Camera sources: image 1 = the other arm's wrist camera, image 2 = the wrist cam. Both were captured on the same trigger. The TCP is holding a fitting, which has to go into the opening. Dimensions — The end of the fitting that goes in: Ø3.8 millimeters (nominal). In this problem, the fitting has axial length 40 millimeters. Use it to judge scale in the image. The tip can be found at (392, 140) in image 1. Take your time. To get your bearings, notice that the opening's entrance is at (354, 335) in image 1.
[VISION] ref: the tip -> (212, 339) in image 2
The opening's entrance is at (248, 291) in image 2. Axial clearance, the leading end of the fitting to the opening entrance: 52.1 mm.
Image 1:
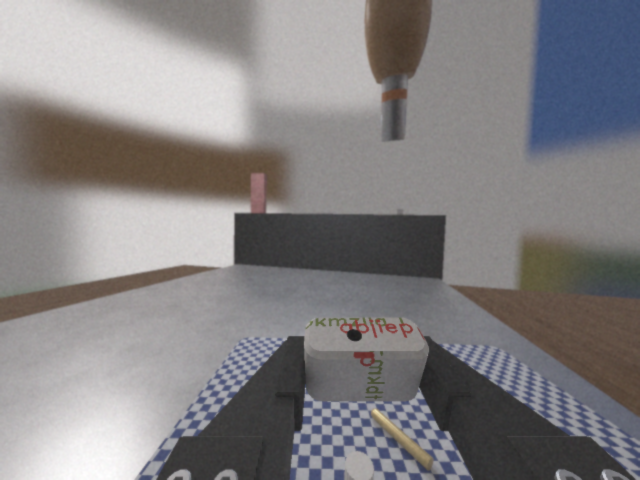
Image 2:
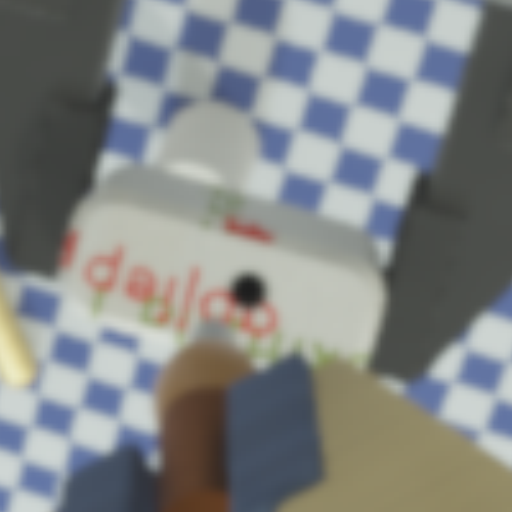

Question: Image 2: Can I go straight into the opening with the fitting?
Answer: Not yet. Tilt the fitting's tail end 4° to the left and 4° toward the top of the picture, pivoting on its tip. Move the fitting 0.008 m toward the bottom of the picture. Then guide it straight in.
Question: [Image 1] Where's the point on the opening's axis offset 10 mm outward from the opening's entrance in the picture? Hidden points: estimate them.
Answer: (356, 308)
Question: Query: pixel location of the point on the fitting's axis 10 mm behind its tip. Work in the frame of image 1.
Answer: (395, 67)
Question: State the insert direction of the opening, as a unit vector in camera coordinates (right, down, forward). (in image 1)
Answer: [0.00, 0.91, 0.41]
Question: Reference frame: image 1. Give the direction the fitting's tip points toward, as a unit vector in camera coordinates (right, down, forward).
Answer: [0.09, 0.93, 0.36]
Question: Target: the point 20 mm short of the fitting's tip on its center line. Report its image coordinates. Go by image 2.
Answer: (210, 423)
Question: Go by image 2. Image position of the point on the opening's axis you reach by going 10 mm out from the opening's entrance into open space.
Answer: (242, 312)
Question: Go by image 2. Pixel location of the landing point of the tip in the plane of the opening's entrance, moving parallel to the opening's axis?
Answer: (250, 220)
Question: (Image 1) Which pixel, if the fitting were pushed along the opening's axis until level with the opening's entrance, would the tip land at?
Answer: (366, 358)
